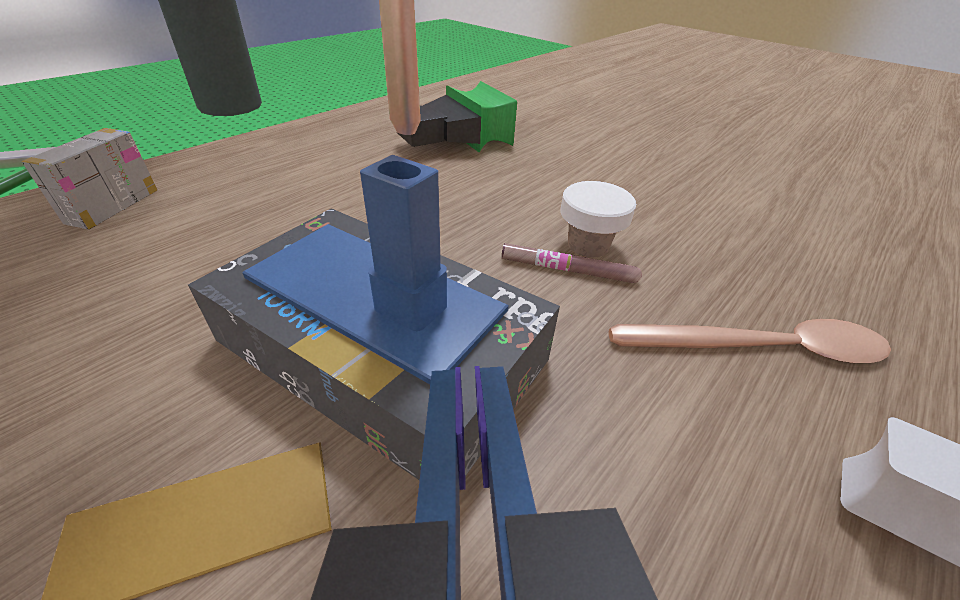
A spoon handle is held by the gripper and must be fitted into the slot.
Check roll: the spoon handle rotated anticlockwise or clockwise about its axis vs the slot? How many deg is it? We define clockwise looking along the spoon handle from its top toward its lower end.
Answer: 9 degrees clockwise
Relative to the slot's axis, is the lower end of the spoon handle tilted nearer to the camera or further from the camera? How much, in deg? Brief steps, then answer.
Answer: Lower end at (405, 132)
30 mm back along its center line: (398, 25)
If it were straight, that would be at (398, 27)
The difference has a component of 2.3 px further from the camera
At about 0.71 px/mm, that's 2.3 / 0.71 = 3.2 mm
Its top leans asin(3.2 / 30) = 6° that way, so its lower end points nearer to the camera
Answer: 6 degrees nearer
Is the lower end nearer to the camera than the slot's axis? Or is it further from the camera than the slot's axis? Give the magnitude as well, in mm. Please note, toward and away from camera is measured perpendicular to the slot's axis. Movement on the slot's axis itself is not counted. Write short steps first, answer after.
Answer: Lower end at (405, 132), slot at (399, 169)
Gap along the axis ≈ 1.2 mm
Pushed straight in, it lands at (406, 136)
Its miss has a component of 33.4 px further from the camera
Scale that way ≈ 1.33 px/mm
Offset = 33.4 / 1.33 = 25.1 mm
Answer: 25.1 mm further
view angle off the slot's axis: 65 degrees
